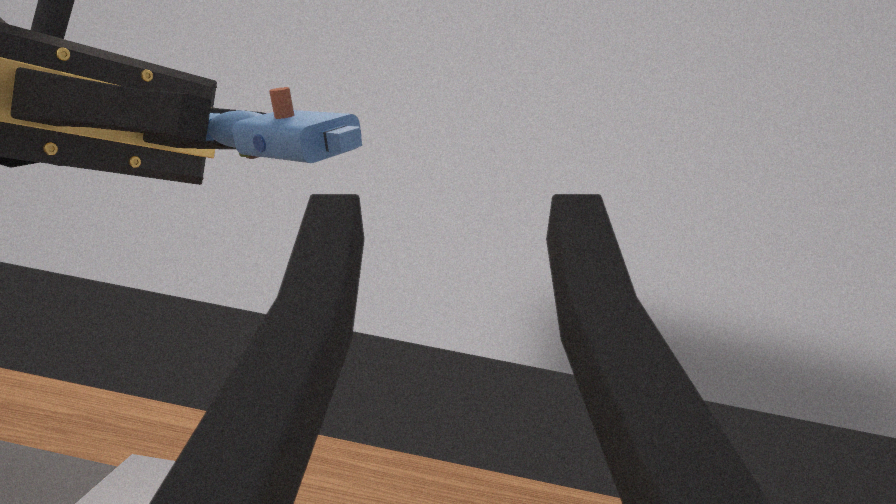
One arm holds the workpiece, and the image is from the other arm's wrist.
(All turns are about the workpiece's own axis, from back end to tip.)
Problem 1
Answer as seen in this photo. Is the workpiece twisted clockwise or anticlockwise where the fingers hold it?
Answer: Anticlockwise
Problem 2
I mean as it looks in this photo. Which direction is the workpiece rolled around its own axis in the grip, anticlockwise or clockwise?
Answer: Anticlockwise
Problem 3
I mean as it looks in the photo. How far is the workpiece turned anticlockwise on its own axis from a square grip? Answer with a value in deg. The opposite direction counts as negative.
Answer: 23
